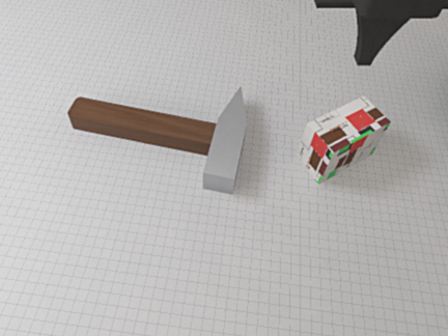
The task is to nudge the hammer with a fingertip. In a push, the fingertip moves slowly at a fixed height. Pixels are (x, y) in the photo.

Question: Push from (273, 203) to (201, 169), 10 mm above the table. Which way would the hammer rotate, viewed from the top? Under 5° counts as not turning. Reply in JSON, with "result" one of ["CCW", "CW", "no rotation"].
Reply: {"result": "CW"}
